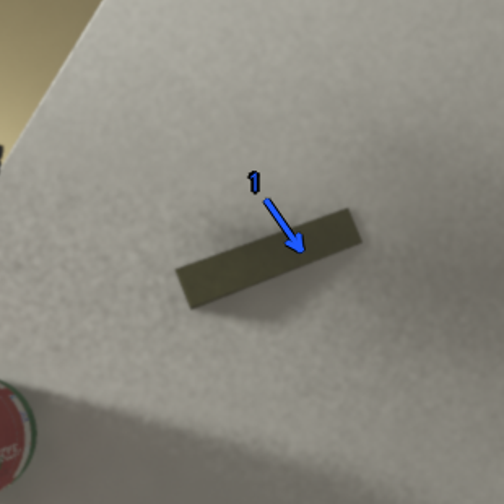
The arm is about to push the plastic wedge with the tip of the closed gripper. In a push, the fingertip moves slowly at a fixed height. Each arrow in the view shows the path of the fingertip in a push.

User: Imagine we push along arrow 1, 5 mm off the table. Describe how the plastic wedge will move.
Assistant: It slides, and turns clockwise by about 20° (seen from above).

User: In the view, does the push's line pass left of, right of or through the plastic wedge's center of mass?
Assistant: Right of it

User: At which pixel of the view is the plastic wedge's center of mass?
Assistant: (247, 266)

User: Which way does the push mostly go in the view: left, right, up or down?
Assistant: down
